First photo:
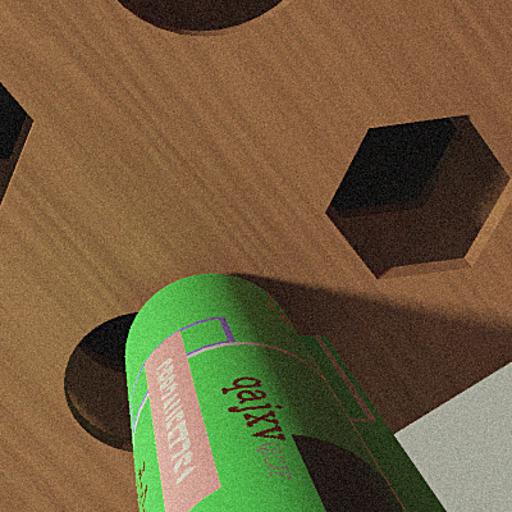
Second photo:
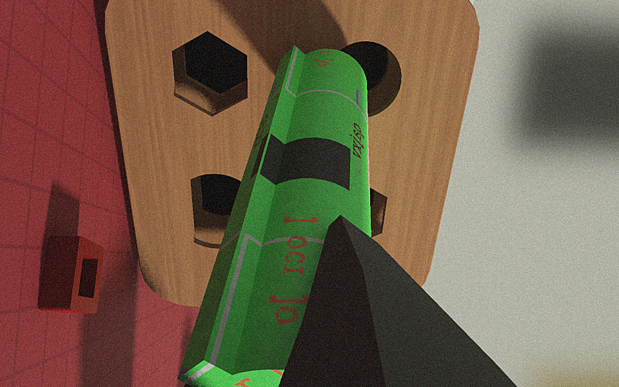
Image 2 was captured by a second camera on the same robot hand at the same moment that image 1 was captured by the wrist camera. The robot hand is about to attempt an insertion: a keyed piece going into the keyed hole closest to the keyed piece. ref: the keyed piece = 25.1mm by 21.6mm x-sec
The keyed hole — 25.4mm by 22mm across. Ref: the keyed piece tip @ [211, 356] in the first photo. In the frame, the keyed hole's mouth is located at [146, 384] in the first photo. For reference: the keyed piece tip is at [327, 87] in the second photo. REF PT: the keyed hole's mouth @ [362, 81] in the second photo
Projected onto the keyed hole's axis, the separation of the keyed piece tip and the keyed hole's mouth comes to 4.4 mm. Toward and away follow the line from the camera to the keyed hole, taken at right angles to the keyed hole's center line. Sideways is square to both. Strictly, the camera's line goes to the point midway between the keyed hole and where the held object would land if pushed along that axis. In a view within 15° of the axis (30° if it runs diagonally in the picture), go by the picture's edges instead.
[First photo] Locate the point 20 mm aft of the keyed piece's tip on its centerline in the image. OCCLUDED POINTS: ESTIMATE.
[234, 427]
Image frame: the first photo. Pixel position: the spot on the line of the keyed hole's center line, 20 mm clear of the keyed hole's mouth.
[156, 488]
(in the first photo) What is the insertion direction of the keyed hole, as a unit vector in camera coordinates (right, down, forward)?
[0.00, -0.33, 0.94]
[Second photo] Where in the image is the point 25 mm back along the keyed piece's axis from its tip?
[321, 134]
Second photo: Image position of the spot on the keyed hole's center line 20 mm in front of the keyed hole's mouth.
[375, 104]
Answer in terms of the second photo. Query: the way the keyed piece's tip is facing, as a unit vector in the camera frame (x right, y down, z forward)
[0.08, -0.61, 0.78]
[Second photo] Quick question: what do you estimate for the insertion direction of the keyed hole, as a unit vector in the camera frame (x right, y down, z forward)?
[-0.05, -0.49, 0.87]
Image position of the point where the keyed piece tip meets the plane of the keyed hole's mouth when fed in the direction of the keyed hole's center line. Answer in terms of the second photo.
[325, 82]
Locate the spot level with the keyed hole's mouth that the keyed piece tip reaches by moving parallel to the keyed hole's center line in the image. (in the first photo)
[207, 337]
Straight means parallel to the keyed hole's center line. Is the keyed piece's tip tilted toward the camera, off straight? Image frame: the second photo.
Yes.
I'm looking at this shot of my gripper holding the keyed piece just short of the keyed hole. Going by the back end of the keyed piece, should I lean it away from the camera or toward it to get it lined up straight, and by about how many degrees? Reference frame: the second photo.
Toward the camera, 5°
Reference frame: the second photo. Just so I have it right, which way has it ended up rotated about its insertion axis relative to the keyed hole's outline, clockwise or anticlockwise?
Clockwise
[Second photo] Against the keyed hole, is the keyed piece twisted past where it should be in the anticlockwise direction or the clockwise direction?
clockwise
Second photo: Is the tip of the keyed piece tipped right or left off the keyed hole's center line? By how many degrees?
10° right
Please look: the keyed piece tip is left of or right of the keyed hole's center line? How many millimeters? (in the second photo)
10 mm left
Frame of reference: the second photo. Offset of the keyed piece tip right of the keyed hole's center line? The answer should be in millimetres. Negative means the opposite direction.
-10
